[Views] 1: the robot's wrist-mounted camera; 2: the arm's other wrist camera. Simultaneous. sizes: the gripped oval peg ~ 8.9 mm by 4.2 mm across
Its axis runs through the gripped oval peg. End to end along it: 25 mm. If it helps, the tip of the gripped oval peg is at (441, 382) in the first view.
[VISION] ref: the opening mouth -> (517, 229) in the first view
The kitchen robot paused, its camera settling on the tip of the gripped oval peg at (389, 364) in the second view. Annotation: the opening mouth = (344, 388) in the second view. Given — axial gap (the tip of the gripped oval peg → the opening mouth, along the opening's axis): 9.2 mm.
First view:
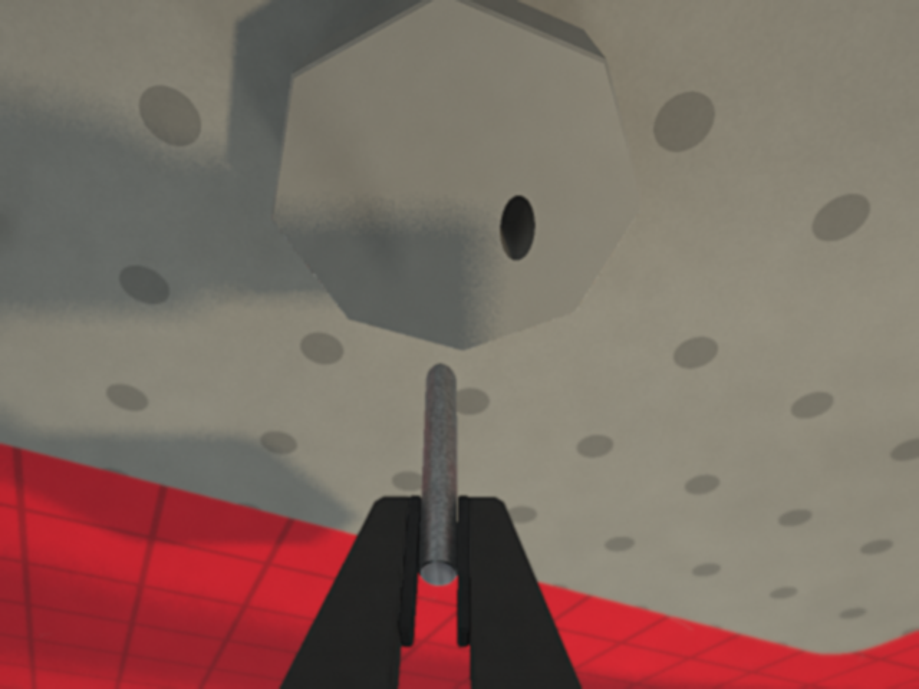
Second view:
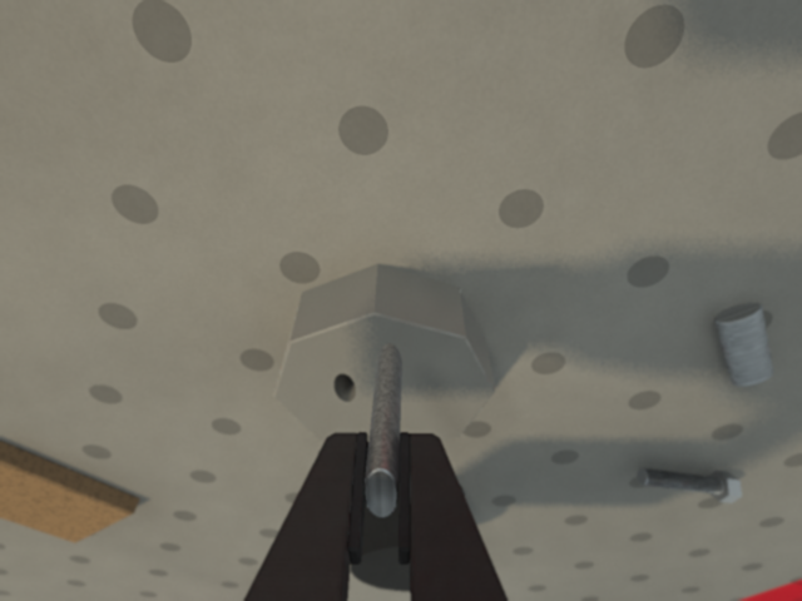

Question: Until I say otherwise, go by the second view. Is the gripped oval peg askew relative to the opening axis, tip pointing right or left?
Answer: Right
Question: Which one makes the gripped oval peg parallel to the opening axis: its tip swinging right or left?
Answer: Left
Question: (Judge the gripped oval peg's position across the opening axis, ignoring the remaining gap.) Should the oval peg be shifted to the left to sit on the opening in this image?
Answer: Yes
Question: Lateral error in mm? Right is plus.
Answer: 8 mm
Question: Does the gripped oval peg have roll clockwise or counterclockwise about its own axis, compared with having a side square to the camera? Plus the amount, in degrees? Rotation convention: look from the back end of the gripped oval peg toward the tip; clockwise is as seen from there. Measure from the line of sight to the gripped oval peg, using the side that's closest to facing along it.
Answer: Counterclockwise, 4°
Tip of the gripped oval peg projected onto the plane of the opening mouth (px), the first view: (443, 337)
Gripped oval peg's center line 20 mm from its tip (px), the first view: (438, 530)
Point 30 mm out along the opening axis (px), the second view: (326, 541)
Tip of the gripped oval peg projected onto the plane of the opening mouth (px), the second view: (391, 325)
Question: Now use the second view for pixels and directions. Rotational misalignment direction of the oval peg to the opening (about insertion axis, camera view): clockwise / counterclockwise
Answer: clockwise
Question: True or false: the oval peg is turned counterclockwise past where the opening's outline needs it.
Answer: False
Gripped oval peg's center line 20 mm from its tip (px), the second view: (383, 462)
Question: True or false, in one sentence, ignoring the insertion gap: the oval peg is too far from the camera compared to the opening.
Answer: False, it is not too far from the camera.
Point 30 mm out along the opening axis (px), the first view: (544, 406)
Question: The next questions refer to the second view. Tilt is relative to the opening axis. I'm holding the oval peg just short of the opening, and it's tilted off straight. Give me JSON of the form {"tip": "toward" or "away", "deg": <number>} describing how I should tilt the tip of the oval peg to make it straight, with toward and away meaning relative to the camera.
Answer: {"tip": "toward", "deg": 10}
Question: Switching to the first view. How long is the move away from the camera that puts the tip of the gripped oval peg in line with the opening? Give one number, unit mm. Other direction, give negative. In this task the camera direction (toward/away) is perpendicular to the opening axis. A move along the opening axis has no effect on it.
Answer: -17
